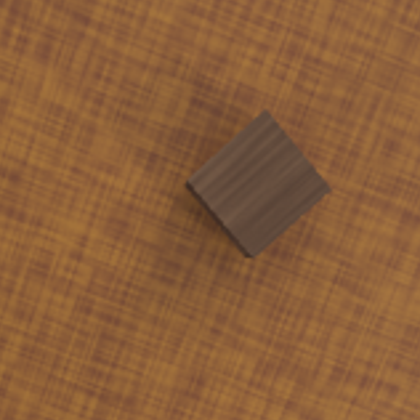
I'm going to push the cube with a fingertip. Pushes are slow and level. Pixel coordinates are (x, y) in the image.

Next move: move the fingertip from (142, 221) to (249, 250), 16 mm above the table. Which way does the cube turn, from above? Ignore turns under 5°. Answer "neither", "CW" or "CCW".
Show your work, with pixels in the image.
In the image, it goes mostly right.
The center of mass is at (254, 187).
The push's line passes below the center of mass.
Pushing right, below the center of mass, turns it counterclockwise.
Answer: CCW
